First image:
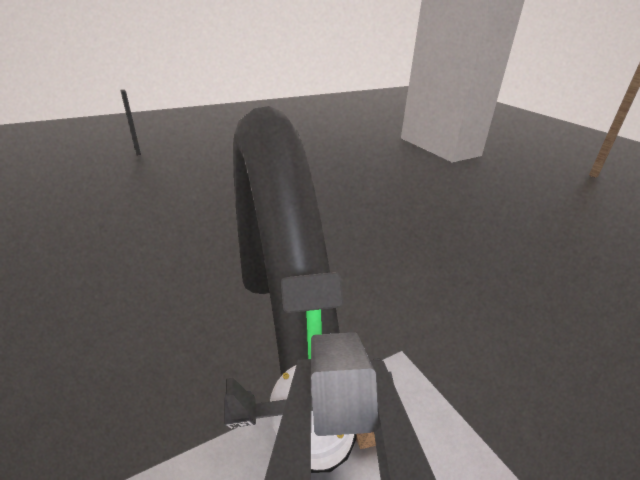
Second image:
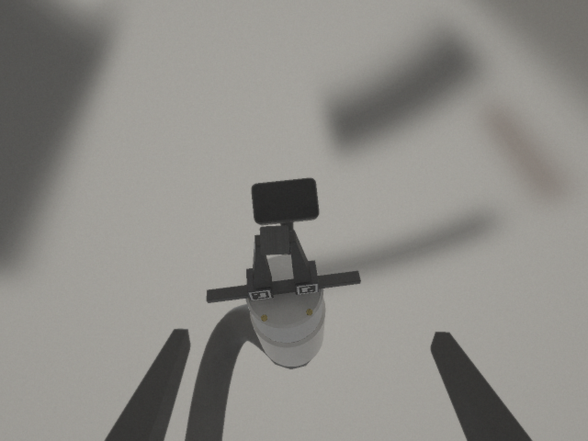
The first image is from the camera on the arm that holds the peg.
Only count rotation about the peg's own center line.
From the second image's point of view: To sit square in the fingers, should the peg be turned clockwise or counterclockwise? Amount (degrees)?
counterclockwise, 4 degrees
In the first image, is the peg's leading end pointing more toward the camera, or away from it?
away
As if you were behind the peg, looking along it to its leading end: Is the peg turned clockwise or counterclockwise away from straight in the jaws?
counterclockwise
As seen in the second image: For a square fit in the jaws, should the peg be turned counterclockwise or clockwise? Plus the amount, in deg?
counterclockwise, 4 degrees
